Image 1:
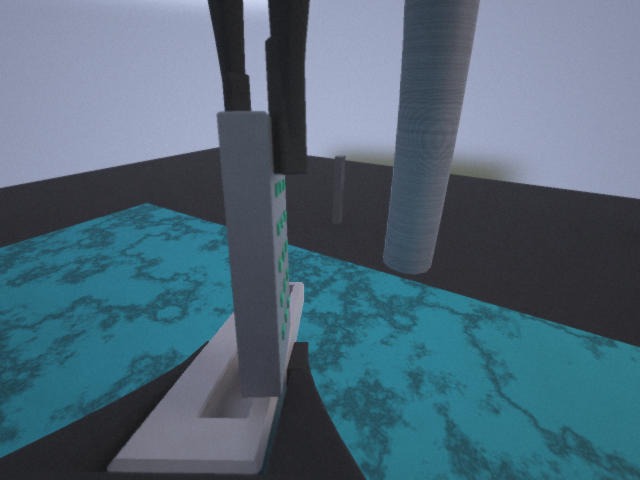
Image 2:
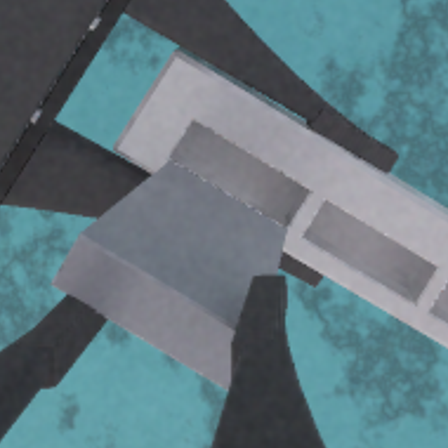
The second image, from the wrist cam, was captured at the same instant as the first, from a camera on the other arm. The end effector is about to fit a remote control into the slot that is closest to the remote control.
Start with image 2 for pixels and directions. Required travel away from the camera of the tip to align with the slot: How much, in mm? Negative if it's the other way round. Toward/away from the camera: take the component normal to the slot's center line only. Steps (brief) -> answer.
Image 2: tip at (219, 210), slot at (240, 175)
Image 1: tip at (270, 354), slot at (242, 373)
Let g be the gap along the axis, d the offset away from image 2's camera, and s the offset to the right in image 2
s ≈ -5.6 mm
In image 2 it looks 11.8 mm out along the axis: 0.28 g + 0.96 d + 0.04 s = 11.8
In image 1 it looks 5.3 mm out along the axis: 0.87 g + 0.08 d + 0.49 s = 5.3
Solving: g = 8.3 mm, d = 10.1 mm
=> -10.1

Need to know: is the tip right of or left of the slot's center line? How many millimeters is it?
5.6 mm left

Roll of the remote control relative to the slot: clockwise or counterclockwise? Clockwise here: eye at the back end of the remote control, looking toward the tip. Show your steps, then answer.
Across its tip, its midline runs from (163, 177) to (276, 243)
Matched to the slot, that would run from (164, 174) to (274, 246)
So it's rolled about 2° counterclockwise
=> counterclockwise

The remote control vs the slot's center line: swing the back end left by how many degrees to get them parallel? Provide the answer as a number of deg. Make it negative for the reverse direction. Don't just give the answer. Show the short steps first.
Tip at (219, 210)
50 mm back along its center line: (189, 259)
If it were straight, that would be at (209, 273)
The difference has a component of 22.1 px left
At about 3.83 px/mm, that's 22.1 / 3.83 = 5.8 mm
Its back end leans asin(5.8 / 50) = 7° that way, so its tip points right
=> -7

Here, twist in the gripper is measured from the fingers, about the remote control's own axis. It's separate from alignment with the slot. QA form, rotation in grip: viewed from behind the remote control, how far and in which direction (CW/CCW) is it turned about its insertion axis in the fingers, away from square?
32° CW

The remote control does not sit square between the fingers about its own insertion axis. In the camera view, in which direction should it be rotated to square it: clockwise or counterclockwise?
Counterclockwise

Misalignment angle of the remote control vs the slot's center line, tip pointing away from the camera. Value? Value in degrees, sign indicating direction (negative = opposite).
4

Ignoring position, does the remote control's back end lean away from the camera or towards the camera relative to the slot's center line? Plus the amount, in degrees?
4 degrees towards
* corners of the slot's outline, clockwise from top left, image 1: (239, 344), (272, 345), (246, 416), (198, 415)
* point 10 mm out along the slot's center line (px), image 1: (241, 349)
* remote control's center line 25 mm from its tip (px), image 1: (267, 295)
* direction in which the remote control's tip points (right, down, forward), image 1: [0.01, 0.97, 0.24]
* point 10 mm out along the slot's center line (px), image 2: (239, 183)
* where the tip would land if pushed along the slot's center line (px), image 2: (220, 202)
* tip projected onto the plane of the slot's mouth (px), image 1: (271, 374)

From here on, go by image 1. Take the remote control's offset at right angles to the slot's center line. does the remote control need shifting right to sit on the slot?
no
